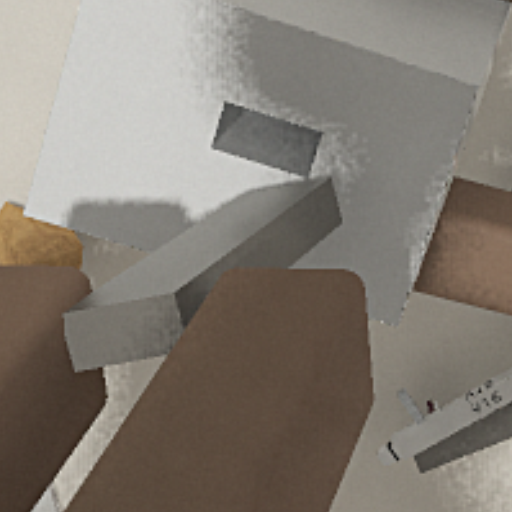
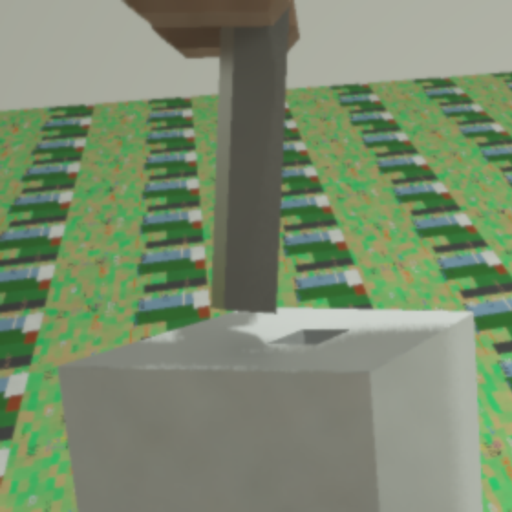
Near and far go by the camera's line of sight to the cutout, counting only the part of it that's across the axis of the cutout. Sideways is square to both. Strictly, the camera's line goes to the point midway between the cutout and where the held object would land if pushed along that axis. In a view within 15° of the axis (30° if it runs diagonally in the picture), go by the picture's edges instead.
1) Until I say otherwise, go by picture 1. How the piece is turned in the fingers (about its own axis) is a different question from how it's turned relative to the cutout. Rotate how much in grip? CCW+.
-12.6°
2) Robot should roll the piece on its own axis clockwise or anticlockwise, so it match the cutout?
clockwise
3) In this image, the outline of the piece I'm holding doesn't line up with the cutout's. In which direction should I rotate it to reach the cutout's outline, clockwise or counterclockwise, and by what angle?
Clockwise, 32.2°.
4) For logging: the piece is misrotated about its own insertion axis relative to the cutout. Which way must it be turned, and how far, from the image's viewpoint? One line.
clockwise 32.2 degrees
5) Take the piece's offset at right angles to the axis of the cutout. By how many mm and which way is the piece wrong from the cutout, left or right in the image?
2.7 mm right
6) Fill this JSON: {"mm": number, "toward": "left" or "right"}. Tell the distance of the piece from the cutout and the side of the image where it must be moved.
{"mm": 2.7, "toward": "left"}
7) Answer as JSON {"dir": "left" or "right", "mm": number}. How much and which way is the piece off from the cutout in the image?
{"dir": "right", "mm": 2.7}
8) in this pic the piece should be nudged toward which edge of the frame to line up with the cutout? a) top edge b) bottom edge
a
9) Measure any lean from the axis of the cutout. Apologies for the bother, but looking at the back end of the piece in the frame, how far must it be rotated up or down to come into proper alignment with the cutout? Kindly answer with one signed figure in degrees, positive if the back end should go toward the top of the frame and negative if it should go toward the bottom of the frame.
-6.7°
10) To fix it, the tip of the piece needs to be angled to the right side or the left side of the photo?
It needs to be angled to the left side.
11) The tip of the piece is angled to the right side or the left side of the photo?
It is angled to the right side.
